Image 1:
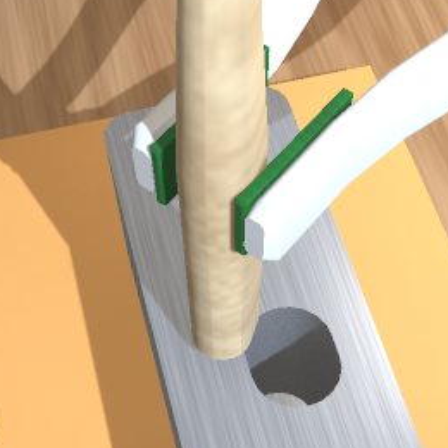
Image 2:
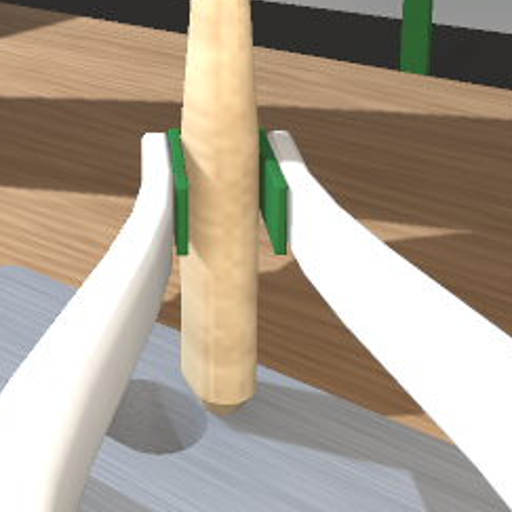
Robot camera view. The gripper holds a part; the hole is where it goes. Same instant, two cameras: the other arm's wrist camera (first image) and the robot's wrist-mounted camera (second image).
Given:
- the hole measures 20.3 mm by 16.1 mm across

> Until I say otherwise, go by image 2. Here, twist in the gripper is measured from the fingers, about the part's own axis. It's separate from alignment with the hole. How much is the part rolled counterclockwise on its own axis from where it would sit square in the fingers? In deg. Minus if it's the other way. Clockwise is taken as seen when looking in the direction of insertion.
22
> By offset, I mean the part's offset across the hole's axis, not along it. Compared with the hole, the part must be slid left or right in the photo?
Left
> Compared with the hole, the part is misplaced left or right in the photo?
Right
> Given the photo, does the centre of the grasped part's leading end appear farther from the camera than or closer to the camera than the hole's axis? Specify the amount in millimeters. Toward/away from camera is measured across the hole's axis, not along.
farther, 4.6 mm
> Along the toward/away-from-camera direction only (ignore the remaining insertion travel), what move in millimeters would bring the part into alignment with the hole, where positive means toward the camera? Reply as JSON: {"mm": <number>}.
{"mm": 4.6}
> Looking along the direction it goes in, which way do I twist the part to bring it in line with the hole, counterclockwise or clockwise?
Twist it 31° counterclockwise.
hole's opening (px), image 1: [292, 355]
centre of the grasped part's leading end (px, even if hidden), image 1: [226, 334]
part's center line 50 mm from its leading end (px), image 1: [221, 123]
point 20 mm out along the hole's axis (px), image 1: [300, 291]
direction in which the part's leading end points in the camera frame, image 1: [0.01, 0.40, 0.92]
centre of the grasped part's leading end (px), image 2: [217, 398]
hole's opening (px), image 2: [147, 414]
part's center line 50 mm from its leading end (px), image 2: [219, 112]
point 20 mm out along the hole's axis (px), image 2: [146, 302]
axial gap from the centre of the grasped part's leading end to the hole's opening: 0.2 mm
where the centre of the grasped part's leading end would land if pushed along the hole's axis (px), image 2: [217, 398]
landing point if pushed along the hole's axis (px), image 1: [226, 335]
